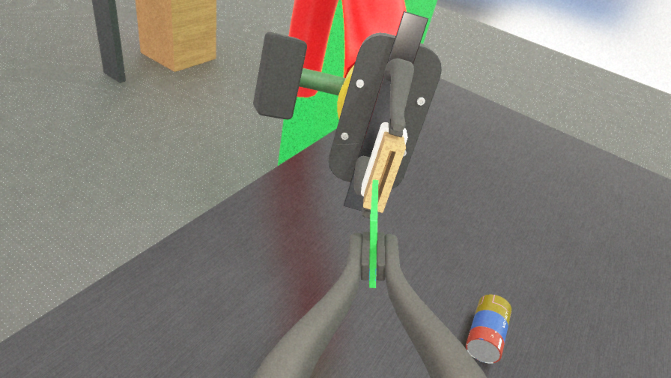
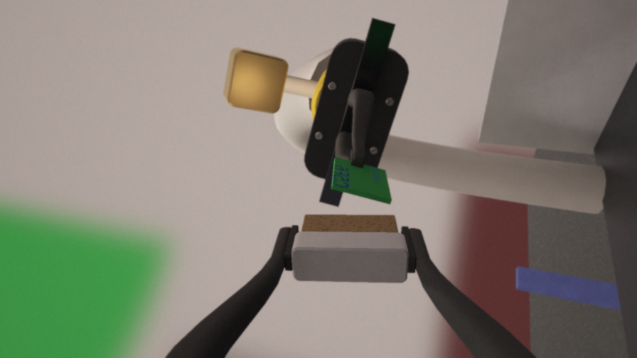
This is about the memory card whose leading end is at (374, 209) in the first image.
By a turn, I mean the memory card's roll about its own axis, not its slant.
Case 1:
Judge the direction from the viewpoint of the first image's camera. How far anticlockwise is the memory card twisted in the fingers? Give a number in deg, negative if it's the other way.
0

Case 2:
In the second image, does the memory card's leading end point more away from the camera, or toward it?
Toward

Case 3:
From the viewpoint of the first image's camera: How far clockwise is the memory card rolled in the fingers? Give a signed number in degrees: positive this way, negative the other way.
0
